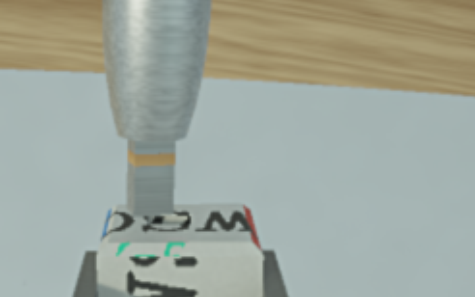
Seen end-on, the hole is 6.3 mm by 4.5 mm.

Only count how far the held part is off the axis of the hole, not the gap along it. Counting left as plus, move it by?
-2.7 mm
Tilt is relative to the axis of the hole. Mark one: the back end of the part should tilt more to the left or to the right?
left
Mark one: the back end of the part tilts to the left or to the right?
right
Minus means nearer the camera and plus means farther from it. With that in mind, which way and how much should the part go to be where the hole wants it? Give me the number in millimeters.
+8.1 mm
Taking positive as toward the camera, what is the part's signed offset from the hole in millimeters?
+8.1 mm
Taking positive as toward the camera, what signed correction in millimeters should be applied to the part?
-8.1 mm
